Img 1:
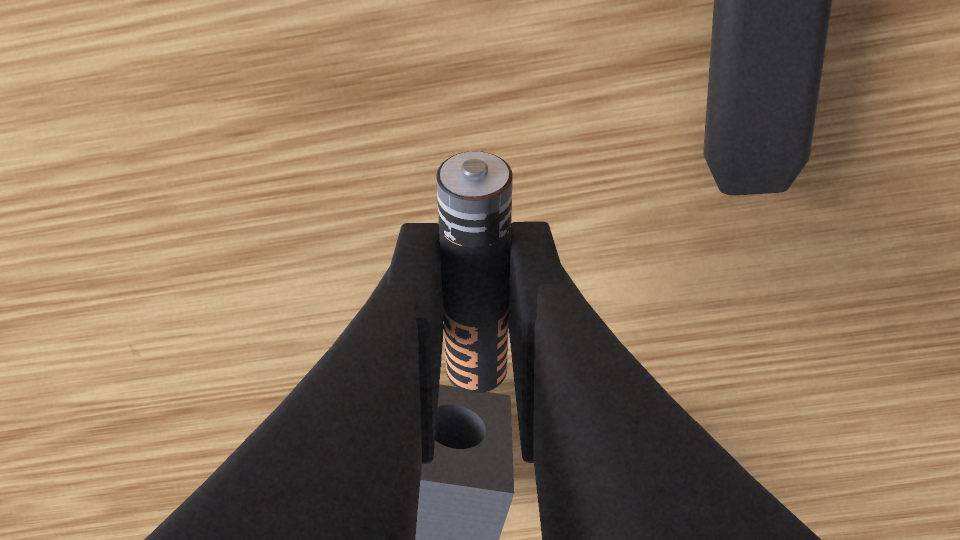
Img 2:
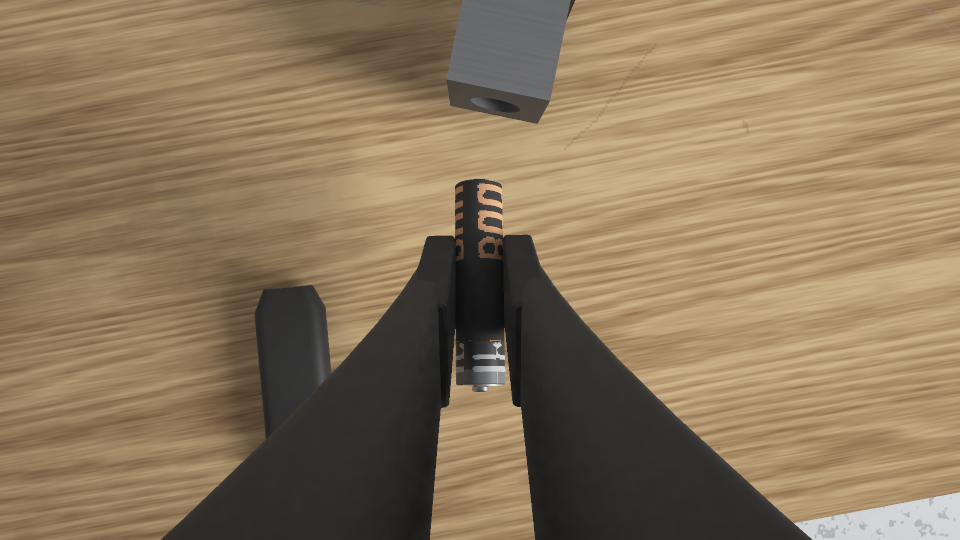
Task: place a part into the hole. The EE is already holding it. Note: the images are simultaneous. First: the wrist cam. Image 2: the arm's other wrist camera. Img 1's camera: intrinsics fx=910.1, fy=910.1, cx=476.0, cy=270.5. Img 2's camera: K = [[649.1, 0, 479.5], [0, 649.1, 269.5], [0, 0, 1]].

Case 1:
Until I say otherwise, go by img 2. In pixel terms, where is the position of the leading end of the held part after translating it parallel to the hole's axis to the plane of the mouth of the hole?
[495, 99]

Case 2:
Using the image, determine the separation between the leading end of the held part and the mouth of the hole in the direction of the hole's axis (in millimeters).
19.4 mm

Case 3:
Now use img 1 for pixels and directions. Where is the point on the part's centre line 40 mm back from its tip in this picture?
[474, 195]

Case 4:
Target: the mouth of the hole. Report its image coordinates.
[455, 426]

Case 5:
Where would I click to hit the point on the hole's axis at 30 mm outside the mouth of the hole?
[488, 300]

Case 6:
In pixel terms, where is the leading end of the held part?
[476, 369]

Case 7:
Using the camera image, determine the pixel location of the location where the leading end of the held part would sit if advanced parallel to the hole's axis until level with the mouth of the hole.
[455, 449]

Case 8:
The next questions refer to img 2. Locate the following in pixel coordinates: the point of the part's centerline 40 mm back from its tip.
[480, 366]

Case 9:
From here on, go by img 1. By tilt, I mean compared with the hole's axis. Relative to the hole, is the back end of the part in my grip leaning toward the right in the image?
No

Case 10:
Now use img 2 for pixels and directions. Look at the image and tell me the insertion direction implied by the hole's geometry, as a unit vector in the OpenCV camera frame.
[0.20, -0.98, -0.03]

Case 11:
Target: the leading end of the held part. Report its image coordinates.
[478, 185]

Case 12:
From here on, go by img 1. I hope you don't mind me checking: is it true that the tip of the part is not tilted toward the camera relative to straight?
Yes

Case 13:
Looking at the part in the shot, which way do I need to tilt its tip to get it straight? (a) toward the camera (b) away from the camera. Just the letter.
a

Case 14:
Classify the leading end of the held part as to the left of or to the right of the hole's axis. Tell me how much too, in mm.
right, 1.1 mm

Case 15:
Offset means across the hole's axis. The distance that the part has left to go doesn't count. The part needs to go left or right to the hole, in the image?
Left

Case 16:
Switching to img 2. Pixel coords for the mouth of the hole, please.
[495, 105]

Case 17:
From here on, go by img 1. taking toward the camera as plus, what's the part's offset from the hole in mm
+5.9 mm

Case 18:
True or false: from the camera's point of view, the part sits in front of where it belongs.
True
